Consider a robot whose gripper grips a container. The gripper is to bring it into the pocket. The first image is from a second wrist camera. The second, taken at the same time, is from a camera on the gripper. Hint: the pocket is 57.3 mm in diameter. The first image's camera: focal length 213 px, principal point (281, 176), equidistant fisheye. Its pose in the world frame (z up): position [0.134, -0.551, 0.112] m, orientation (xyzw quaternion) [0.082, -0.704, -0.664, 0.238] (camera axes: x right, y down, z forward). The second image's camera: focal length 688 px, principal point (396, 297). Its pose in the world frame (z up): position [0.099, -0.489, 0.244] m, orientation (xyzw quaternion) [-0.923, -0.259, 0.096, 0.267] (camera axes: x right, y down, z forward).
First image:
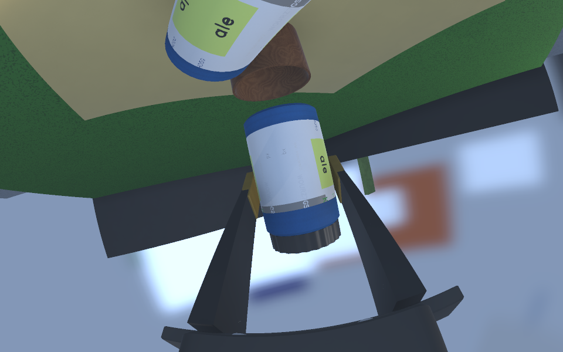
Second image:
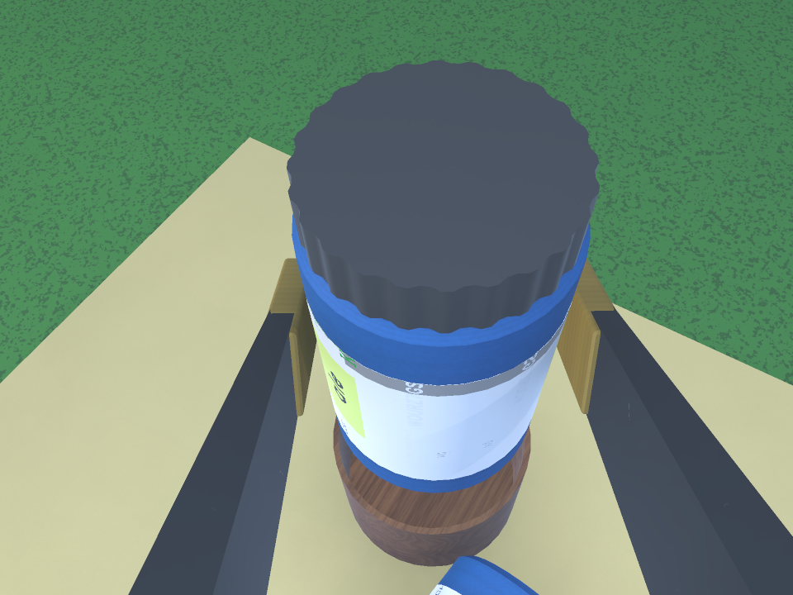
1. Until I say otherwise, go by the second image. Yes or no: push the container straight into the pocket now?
Yes. It's lined up and straight, so slide it straight in.
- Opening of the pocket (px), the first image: (272, 85)
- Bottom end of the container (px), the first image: (279, 116)
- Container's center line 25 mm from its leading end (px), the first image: (286, 148)
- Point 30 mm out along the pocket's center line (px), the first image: (281, 121)
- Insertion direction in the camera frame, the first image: [-0.23, -0.97, 0.00]
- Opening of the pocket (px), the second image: (431, 433)
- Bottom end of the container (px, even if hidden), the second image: (432, 398)
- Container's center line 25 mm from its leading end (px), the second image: (434, 356)
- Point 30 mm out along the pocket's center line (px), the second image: (431, 391)
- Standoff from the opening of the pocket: 25.8 mm
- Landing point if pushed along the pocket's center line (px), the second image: (432, 434)
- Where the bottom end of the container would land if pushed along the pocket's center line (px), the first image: (271, 85)
